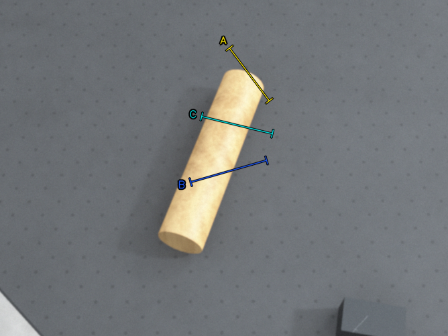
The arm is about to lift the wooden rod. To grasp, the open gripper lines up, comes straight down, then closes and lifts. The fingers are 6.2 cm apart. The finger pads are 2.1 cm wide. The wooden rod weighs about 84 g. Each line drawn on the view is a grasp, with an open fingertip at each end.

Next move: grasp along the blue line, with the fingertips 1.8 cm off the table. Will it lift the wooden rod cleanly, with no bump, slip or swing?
No
